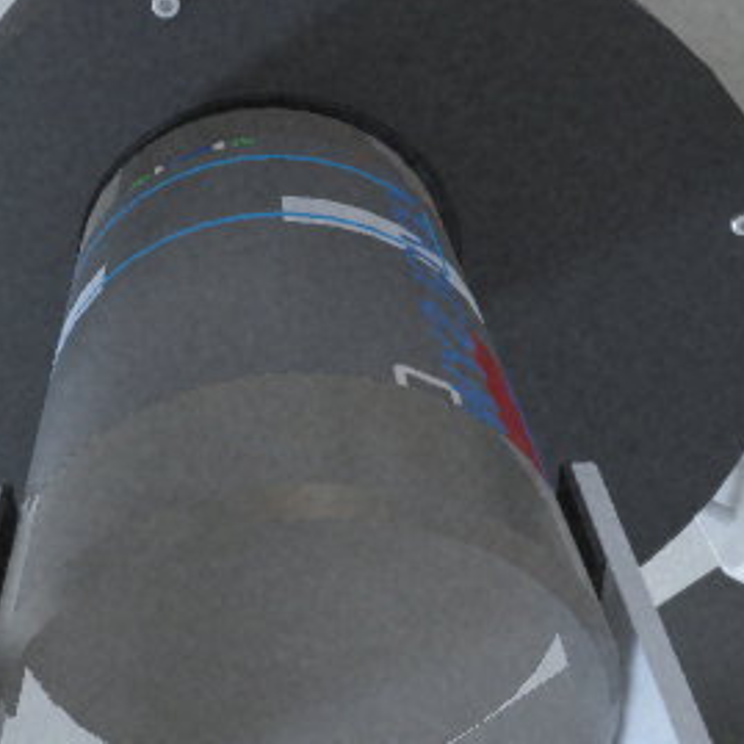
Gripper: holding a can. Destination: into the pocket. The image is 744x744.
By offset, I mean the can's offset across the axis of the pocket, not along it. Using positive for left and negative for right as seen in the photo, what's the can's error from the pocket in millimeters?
+1.2 mm

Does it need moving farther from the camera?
Yes.

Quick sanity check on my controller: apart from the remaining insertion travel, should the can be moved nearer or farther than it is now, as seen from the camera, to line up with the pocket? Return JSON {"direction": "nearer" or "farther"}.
{"direction": "farther"}

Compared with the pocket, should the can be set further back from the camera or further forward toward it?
Further back
